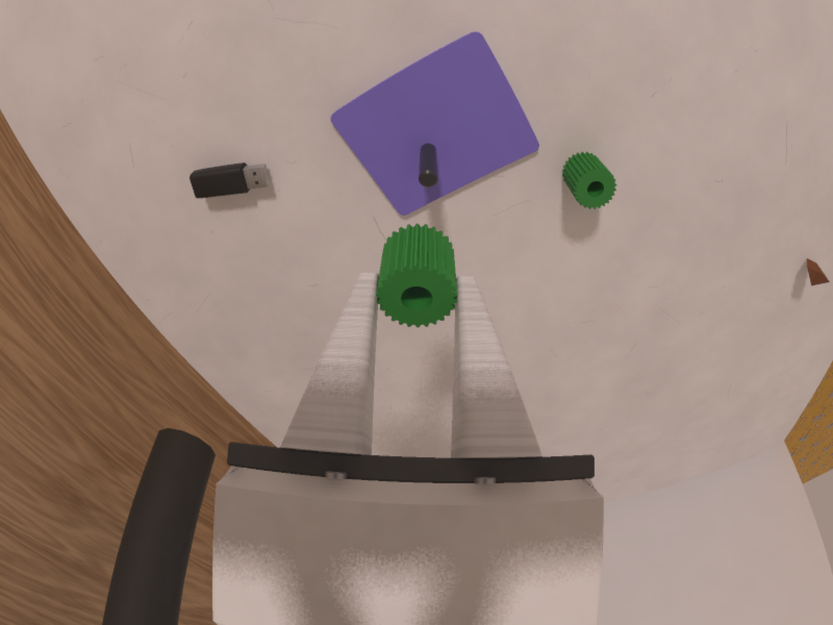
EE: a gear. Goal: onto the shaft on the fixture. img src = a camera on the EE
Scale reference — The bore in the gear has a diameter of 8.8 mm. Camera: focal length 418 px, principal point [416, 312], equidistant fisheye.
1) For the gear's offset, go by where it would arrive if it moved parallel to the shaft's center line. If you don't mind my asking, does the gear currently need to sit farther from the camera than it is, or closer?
closer
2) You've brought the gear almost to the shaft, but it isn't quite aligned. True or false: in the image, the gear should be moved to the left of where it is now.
False
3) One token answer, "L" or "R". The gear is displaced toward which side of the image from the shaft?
L
